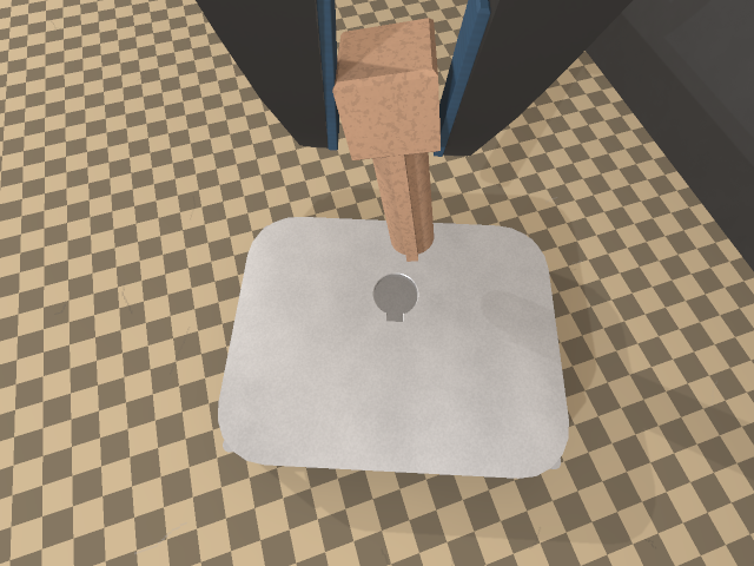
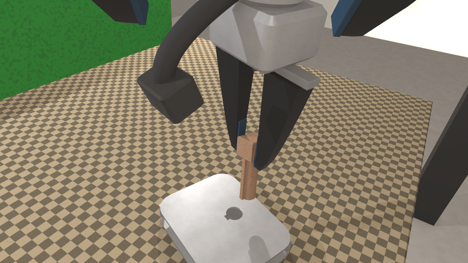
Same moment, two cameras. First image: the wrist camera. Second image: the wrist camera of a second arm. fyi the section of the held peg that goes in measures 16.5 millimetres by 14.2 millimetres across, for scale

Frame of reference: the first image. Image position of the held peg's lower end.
(412, 237)
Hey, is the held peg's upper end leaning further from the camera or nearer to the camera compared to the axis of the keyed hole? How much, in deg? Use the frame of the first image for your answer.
Further, 6°
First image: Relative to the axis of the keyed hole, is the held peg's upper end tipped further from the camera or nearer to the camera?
Further
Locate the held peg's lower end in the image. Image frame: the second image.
(248, 195)
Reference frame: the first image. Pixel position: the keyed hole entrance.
(395, 293)
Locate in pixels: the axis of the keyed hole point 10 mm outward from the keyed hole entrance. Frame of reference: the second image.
(235, 206)
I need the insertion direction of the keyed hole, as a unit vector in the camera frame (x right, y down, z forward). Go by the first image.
[-0.01, 0.39, 0.92]
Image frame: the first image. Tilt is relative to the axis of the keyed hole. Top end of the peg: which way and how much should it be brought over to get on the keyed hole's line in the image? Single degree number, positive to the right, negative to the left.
11°
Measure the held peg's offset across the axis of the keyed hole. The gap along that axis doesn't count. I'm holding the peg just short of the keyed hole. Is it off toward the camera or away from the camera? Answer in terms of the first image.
It's off away from the camera.
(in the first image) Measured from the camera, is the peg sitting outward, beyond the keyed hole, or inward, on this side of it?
Outward
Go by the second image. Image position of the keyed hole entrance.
(234, 213)
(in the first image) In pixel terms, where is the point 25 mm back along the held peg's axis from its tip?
(404, 182)
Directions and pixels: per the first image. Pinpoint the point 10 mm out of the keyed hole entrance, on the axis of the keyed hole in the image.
(397, 283)
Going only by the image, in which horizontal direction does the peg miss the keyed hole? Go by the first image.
Rightward
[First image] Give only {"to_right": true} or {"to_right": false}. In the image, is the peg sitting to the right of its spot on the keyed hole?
{"to_right": true}
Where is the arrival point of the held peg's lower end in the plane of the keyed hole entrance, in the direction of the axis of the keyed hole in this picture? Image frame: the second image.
(246, 210)
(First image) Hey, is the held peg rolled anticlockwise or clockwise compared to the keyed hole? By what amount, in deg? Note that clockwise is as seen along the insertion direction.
Anticlockwise, 2°
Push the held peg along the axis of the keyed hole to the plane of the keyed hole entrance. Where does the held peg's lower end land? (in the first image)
(407, 265)
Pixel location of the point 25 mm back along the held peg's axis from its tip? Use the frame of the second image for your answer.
(250, 173)
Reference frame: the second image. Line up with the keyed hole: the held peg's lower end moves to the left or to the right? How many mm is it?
Left, 11.3 mm
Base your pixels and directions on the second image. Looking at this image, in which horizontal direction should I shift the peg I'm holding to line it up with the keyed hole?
To the left.
